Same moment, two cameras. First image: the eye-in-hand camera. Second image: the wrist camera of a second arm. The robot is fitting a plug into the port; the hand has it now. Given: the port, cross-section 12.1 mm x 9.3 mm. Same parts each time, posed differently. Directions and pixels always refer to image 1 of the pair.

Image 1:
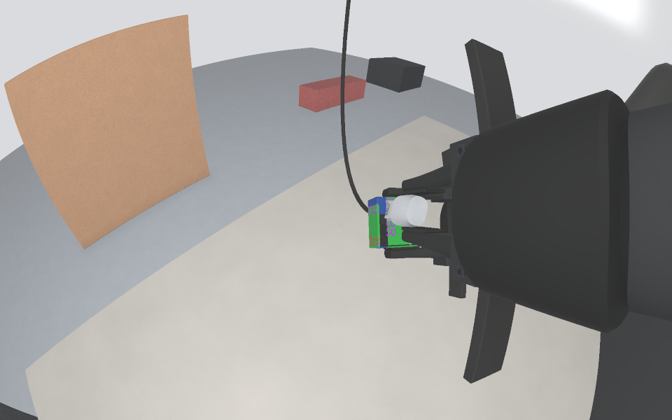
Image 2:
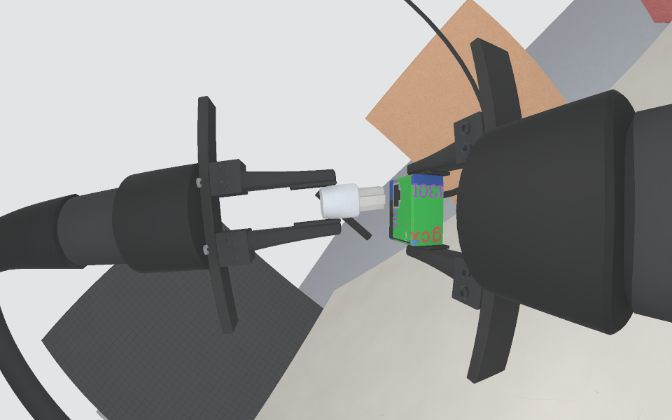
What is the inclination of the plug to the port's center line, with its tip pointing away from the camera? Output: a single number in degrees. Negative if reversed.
2
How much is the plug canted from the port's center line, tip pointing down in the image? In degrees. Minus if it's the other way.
-6
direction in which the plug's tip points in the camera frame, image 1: [-0.23, 0.00, 0.97]

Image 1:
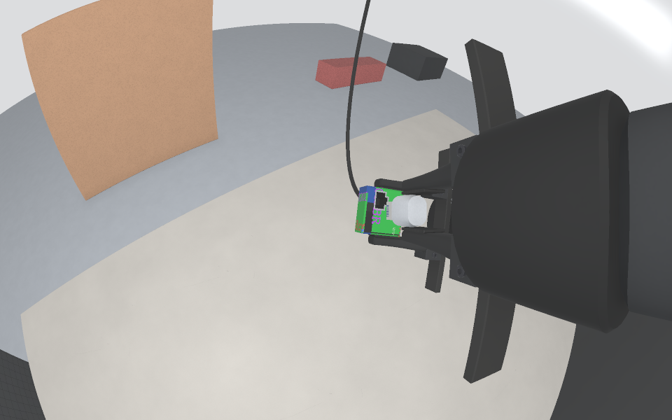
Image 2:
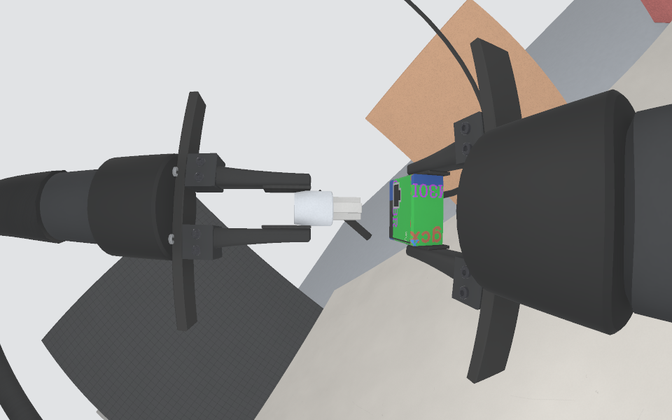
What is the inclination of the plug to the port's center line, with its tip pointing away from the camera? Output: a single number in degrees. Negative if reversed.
0
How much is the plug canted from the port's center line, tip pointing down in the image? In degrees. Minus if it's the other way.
0
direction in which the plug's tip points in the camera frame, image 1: [-0.23, 0.00, 0.97]
